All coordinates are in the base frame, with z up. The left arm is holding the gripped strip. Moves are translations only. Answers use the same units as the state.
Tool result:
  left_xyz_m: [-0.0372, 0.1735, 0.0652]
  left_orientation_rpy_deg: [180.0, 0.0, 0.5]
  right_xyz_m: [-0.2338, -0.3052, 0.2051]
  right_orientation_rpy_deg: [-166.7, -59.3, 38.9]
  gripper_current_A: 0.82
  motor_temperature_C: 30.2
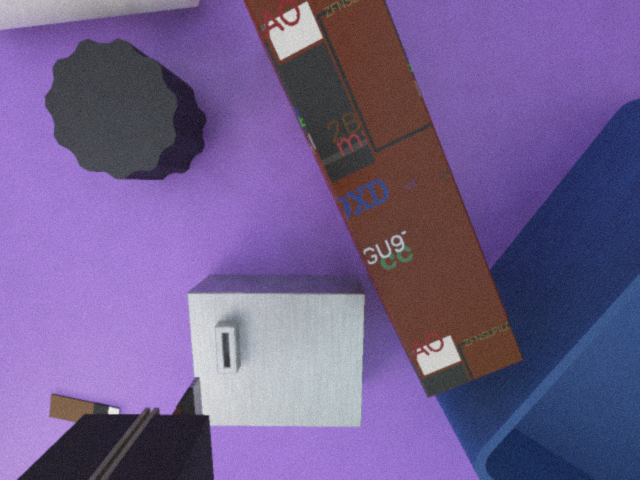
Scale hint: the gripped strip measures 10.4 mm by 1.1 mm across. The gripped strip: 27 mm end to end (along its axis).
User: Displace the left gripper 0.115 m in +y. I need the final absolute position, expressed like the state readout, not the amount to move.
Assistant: [-0.0372, 0.2885, 0.0652]
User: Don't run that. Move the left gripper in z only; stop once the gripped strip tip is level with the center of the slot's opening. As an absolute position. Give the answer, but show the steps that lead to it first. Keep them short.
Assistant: Now at [-0.0372, 0.1735, 0.0652]
Move by [0.0000, 0.0000, -0.0216]
x: -0.0372 + 0.0000 = -0.0372
y: 0.1735 + 0.0000 = 0.1735
z: 0.0652 - 0.0216 = 0.0436
=> [-0.0372, 0.1735, 0.0436]
